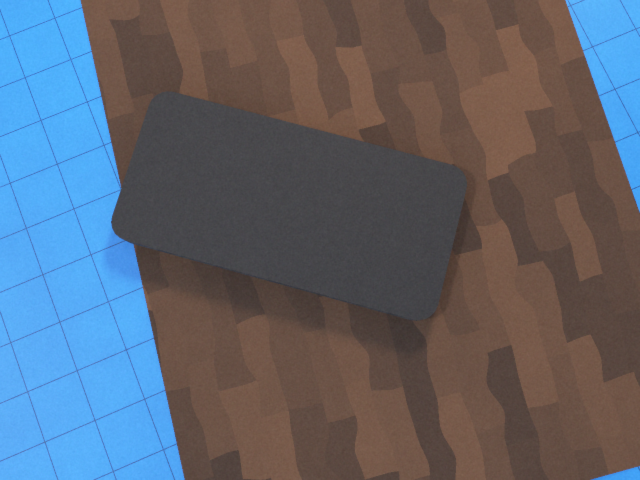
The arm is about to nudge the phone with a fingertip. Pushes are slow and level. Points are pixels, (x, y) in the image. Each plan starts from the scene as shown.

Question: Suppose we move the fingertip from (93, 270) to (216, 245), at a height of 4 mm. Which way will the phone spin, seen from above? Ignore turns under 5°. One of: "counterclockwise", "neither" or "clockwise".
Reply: clockwise

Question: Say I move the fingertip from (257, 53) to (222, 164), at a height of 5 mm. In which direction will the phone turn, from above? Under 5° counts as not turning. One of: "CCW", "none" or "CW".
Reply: CCW

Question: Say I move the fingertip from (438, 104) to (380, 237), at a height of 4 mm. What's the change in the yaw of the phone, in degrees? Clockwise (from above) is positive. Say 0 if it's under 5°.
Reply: 27

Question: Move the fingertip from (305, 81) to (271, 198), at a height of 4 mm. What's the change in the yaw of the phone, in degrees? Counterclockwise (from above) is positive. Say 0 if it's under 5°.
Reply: 17

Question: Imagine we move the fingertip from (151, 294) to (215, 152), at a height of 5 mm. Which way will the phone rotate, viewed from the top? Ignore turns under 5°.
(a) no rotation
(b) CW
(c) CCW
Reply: b

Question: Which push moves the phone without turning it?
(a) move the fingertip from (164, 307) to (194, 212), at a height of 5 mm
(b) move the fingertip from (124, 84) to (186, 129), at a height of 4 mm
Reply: (b)

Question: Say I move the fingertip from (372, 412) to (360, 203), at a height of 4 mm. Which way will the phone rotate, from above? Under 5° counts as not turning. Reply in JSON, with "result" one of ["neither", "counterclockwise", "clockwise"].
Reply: {"result": "counterclockwise"}

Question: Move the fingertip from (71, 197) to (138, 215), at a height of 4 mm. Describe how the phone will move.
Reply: It slides along with almost no turn.

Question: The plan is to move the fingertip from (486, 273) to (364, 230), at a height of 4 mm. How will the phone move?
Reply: It slides along with almost no turn.
